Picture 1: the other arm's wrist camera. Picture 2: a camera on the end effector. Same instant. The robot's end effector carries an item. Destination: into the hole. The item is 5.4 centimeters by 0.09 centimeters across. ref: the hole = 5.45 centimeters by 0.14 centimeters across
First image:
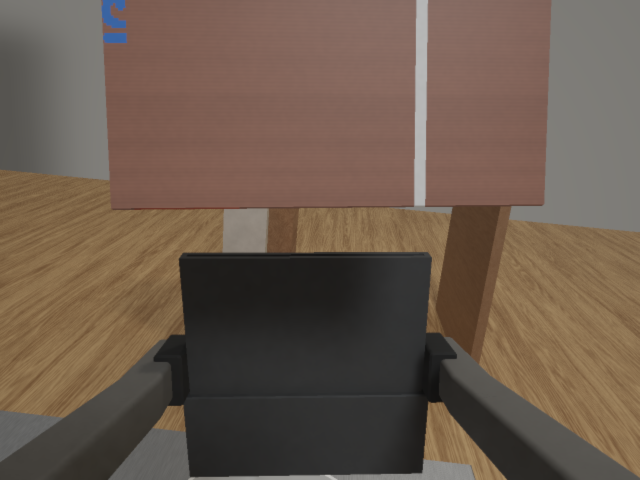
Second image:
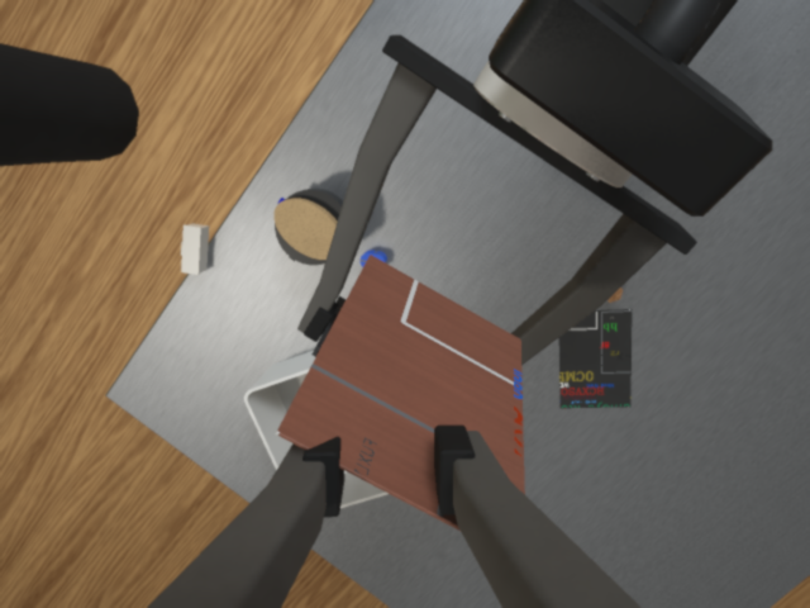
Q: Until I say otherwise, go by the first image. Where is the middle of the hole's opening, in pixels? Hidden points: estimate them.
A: x=306, y=255
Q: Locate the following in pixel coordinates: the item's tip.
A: x=334, y=207
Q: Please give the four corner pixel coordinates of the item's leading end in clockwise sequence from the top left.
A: x=122, y=209, x=125, y=209, x=530, y=205, x=533, y=206
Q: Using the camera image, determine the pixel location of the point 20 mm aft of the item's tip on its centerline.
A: x=333, y=42
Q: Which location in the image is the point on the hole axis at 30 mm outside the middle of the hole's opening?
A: x=305, y=121
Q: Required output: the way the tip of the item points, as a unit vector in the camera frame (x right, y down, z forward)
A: [0.01, 1.00, 0.09]
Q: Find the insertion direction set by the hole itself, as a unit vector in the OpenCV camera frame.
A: [-0.01, 0.95, 0.30]
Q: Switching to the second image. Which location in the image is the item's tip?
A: x=446, y=298
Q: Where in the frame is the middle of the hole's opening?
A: x=381, y=390
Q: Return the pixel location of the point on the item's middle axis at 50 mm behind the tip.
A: x=426, y=390
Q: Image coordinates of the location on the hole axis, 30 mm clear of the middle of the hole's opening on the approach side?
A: x=374, y=429
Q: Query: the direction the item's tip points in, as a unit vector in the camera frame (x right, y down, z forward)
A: [0.15, -0.45, 0.88]
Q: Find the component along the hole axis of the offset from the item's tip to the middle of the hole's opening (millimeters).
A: 23 mm
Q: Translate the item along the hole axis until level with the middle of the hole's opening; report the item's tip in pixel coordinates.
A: x=444, y=280
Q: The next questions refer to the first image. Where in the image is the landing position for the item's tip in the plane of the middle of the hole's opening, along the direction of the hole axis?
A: x=331, y=367
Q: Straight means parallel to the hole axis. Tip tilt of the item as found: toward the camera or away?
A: As found, the tip is tilted 12° toward the camera.
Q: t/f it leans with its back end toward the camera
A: false
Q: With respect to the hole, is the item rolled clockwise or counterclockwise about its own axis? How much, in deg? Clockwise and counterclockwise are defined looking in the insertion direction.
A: Counterclockwise, 3 deg
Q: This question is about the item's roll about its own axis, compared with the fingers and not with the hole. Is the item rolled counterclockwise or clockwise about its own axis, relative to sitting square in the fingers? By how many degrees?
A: Clockwise, 28 deg
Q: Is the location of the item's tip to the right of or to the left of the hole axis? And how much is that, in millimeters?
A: Right, 5 mm
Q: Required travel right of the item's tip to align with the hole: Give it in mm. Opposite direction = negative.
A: -5
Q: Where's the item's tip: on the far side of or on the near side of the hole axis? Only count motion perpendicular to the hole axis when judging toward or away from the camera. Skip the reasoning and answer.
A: Near side
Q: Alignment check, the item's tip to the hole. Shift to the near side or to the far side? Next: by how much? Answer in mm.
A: Far side, 47 mm
